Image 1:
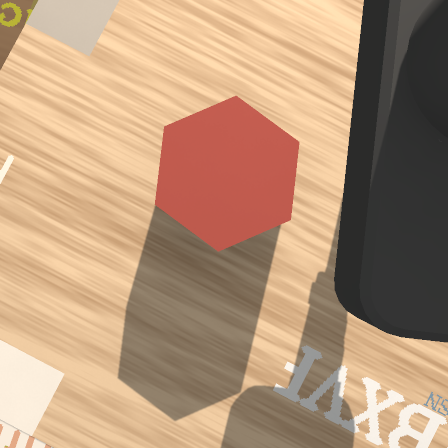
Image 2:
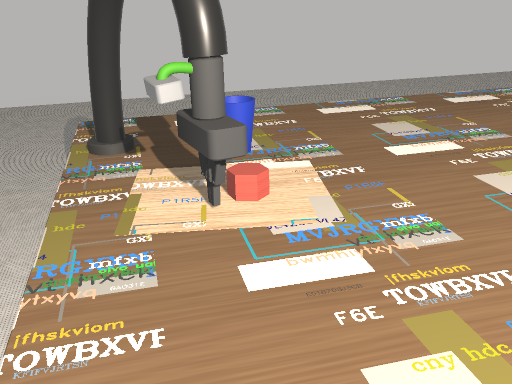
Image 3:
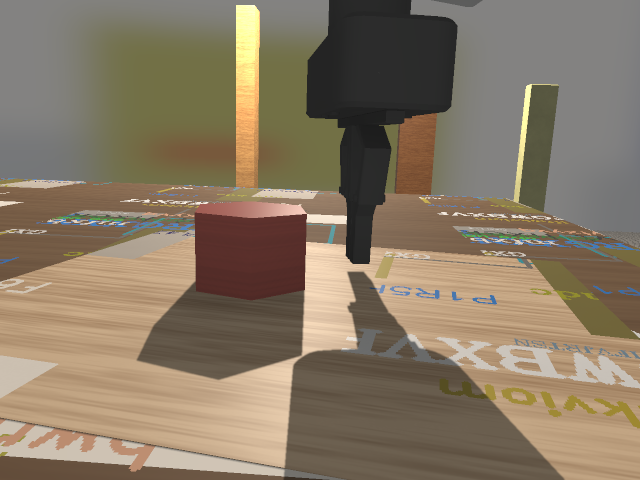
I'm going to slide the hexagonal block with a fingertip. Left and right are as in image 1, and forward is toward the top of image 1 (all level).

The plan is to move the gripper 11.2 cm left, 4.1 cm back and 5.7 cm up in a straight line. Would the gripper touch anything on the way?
Yes
